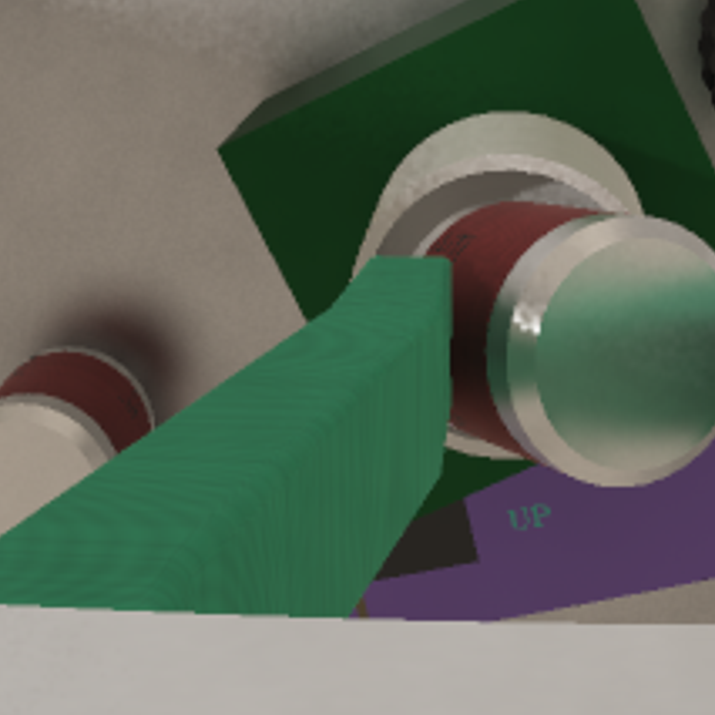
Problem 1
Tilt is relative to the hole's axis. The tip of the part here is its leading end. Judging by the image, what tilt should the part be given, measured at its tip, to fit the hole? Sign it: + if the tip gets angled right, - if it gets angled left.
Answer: 25°
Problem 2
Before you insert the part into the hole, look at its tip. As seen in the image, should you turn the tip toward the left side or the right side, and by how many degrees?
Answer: The right side, 25 degrees
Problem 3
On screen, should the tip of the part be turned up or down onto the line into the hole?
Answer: up
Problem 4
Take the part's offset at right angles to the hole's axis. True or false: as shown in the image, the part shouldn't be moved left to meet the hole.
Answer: True
